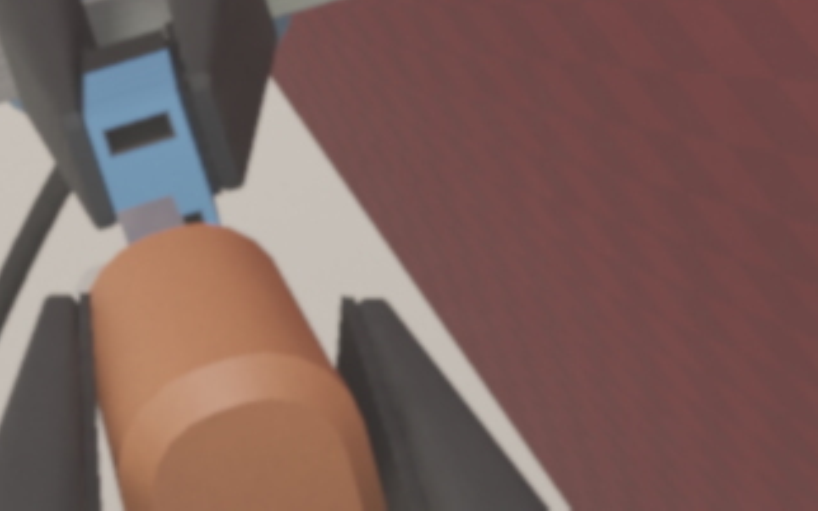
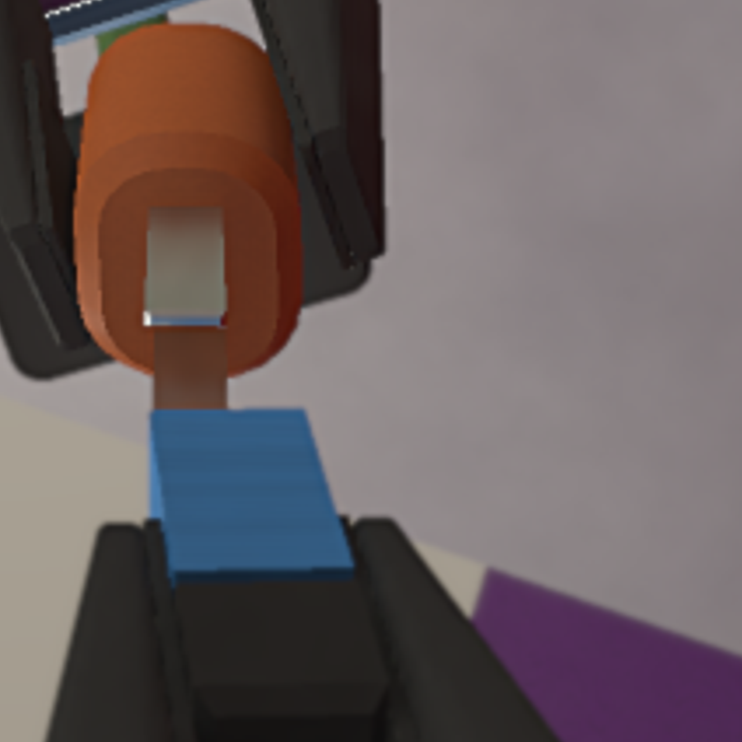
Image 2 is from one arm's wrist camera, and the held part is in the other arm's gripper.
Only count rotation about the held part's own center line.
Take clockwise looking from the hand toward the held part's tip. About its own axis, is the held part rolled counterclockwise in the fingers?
yes
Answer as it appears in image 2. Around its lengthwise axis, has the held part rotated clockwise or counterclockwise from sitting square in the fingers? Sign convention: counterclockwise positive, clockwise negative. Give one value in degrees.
-16
